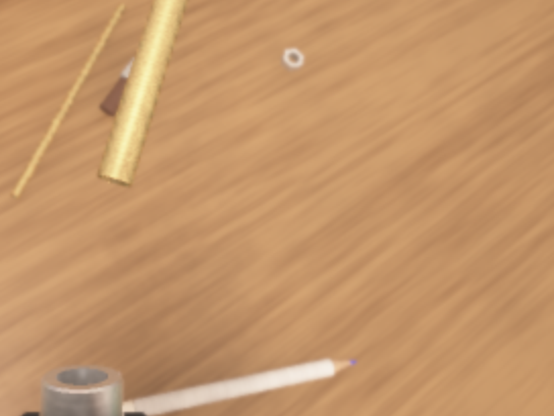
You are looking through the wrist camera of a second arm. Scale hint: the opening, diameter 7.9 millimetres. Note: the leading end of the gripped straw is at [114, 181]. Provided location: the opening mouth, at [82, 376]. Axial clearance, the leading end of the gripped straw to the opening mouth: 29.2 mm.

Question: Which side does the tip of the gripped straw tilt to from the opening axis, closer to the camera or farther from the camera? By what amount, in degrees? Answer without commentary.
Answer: Closer, 11 degrees
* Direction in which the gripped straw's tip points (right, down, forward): [-0.28, 0.91, -0.30]
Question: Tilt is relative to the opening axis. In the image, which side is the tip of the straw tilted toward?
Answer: Left
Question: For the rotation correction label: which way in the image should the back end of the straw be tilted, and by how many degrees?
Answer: Left, 17°
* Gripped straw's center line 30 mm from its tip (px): [167, 8]
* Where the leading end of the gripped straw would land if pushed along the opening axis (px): [111, 378]
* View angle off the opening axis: 73 degrees
